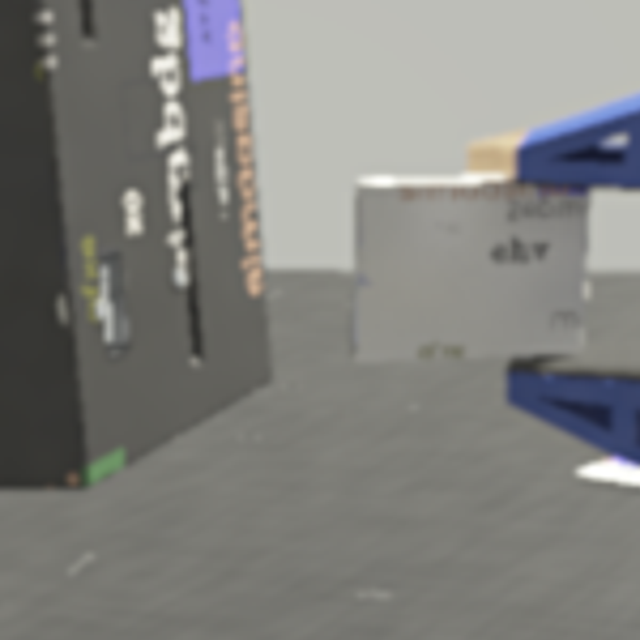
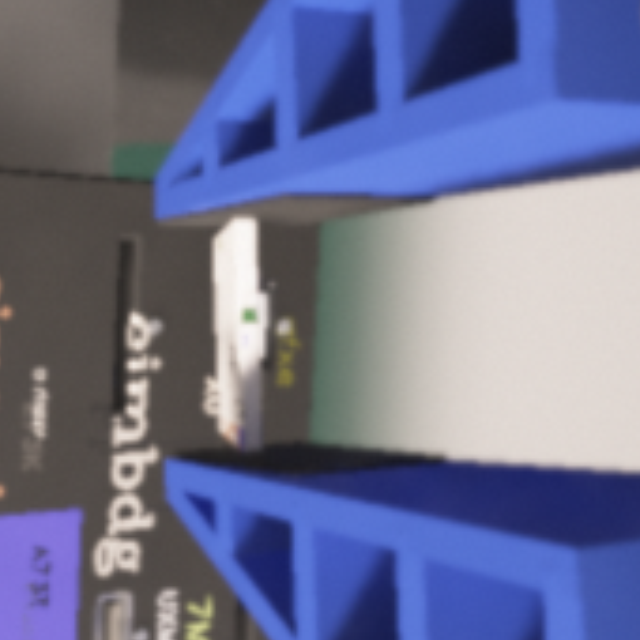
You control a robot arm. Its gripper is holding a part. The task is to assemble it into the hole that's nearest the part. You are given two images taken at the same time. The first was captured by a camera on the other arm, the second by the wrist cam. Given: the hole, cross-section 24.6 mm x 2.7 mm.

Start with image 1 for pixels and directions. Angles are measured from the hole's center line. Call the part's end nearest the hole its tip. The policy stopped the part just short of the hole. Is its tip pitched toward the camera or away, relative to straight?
Its tip is pitched toward the camera.

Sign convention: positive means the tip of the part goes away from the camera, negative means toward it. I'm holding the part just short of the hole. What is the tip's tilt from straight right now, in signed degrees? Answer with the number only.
-34

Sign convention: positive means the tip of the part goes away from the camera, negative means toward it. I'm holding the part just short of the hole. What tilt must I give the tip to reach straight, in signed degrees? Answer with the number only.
34
